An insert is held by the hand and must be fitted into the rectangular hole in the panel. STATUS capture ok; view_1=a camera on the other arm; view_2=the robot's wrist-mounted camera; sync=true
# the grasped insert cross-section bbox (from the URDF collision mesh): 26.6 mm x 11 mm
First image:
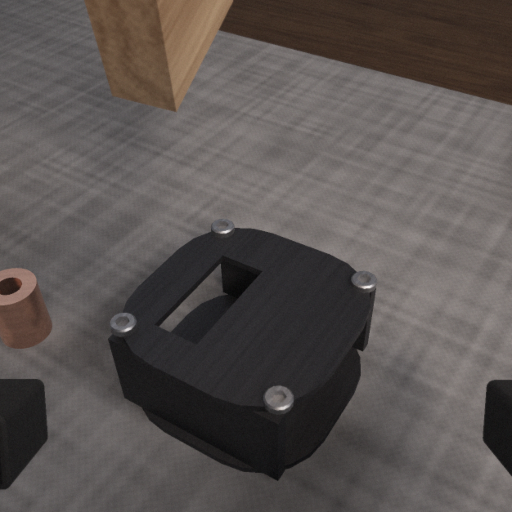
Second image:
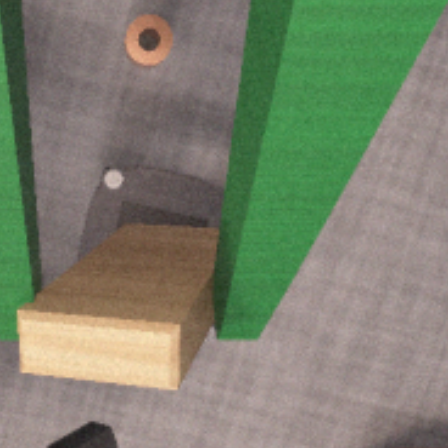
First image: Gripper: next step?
Swing the insert's back end 18.7° to the far side, pivoting on its tip. Roll it 12.9° clockwise, as seen from its back end. Shift the insert 1.5 mm right and 1.4 mm to the near side. Then push it straight in.
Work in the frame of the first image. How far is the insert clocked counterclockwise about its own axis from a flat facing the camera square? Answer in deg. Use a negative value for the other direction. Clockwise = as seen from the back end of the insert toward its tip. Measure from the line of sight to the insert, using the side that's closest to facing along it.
-28.2
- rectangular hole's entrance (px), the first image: (210, 296)
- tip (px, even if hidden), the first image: (176, 52)
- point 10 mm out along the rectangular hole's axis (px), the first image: (207, 264)
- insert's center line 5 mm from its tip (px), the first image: (172, 27)
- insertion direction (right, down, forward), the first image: [0.02, 0.71, 0.71]
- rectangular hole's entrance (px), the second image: (161, 228)
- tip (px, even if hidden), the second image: (182, 248)
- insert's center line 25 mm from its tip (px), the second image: (156, 278)
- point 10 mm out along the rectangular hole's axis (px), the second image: (163, 232)
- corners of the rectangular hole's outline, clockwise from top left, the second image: (122, 199), (209, 220), (199, 256), (113, 236)
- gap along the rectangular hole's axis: 56.9 mm
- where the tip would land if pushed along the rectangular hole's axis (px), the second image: (163, 221)
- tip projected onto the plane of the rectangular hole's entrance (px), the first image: (203, 293)
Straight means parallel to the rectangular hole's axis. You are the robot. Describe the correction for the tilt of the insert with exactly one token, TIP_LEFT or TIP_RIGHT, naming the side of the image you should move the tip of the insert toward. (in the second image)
TIP_LEFT
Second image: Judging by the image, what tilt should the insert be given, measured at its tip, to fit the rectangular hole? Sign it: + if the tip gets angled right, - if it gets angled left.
-17.5°
